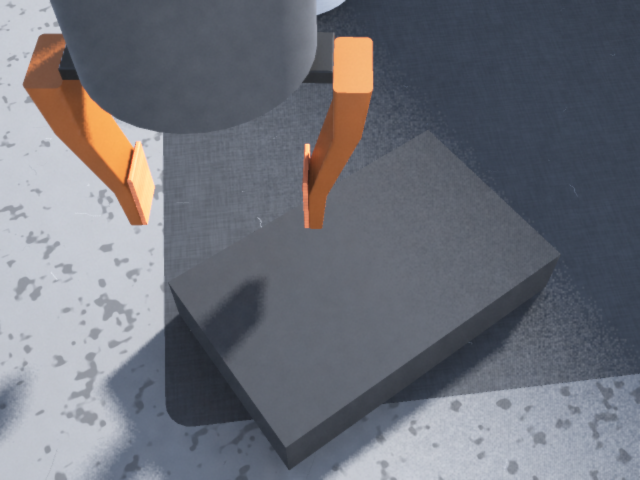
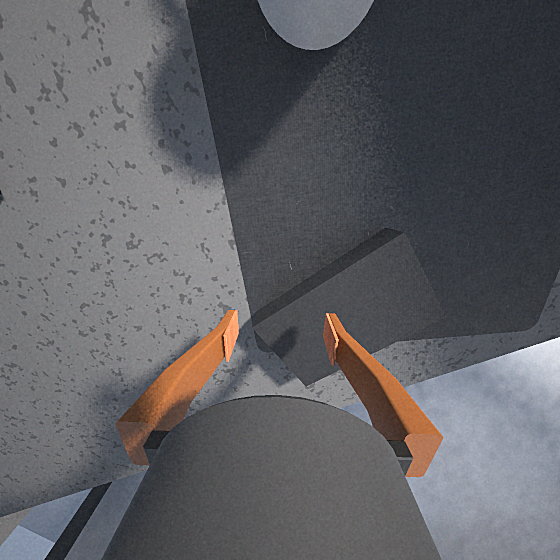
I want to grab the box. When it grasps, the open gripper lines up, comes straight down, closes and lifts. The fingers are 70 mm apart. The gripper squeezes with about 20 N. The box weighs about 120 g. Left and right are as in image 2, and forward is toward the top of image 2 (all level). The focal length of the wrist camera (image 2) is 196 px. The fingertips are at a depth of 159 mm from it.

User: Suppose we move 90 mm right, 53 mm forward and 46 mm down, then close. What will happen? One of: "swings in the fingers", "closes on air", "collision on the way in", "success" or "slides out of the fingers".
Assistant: slides out of the fingers

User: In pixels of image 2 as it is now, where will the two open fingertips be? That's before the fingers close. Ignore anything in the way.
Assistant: [341, 246] and [417, 248]
